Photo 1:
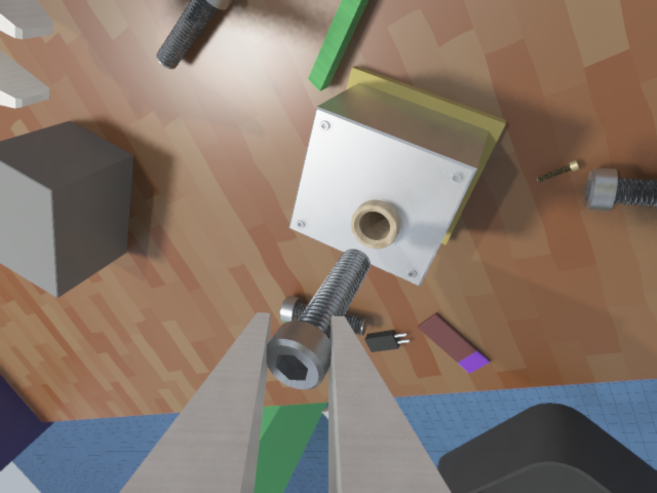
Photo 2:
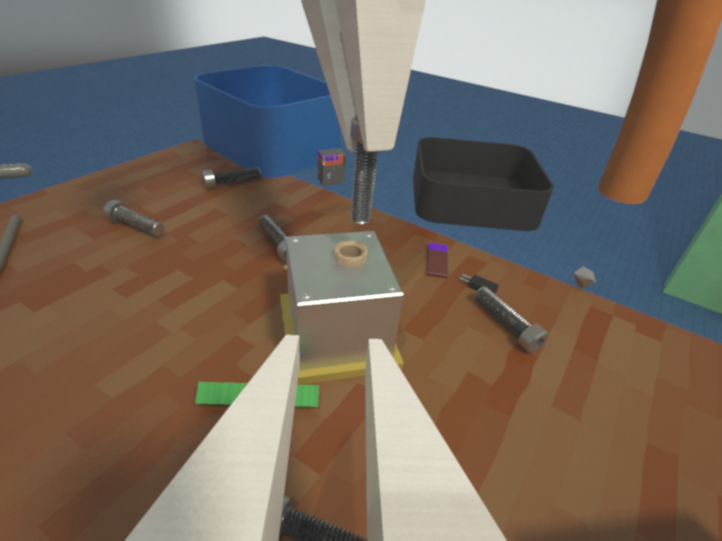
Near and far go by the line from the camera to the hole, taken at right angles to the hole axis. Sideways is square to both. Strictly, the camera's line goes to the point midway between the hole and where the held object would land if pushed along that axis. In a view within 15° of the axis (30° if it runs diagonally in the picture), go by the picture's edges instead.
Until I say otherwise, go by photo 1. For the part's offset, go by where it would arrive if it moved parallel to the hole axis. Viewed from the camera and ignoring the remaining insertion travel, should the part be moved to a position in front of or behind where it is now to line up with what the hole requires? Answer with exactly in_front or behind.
in_front
